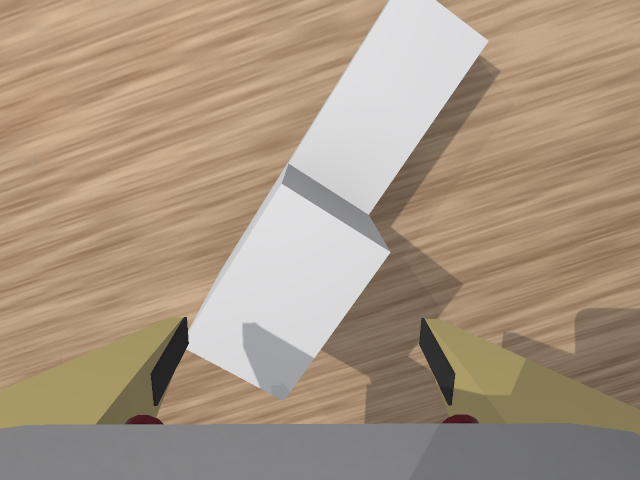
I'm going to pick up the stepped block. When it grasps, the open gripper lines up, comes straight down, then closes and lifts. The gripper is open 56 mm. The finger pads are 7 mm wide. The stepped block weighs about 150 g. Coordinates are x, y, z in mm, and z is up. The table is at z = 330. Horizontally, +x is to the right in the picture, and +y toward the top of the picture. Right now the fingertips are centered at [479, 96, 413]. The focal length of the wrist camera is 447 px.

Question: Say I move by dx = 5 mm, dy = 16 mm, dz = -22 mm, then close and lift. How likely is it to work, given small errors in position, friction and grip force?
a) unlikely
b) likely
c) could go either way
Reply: c

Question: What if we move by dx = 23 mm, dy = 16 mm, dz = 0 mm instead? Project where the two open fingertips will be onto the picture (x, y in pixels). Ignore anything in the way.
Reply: [284, 265] and [523, 267]

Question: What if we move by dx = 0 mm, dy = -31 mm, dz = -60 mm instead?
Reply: [234, 328] and [378, 329]

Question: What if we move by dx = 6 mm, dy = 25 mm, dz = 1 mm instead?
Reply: [203, 229] and [454, 232]
